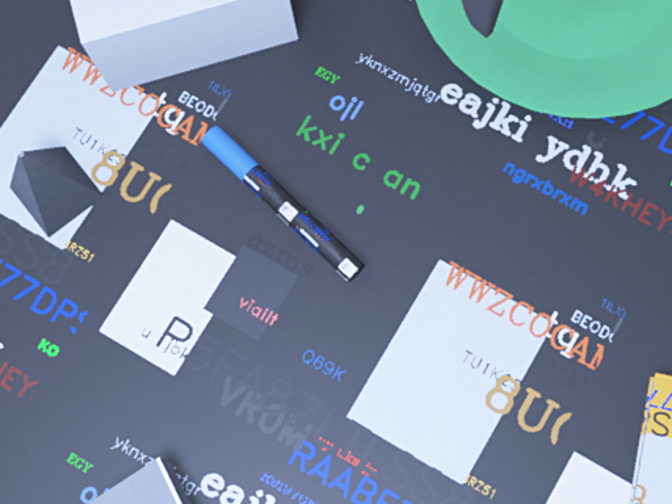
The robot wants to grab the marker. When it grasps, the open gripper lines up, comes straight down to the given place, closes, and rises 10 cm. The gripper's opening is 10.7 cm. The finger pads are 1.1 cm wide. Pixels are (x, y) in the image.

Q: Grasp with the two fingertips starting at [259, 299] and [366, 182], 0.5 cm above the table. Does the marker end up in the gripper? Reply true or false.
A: true
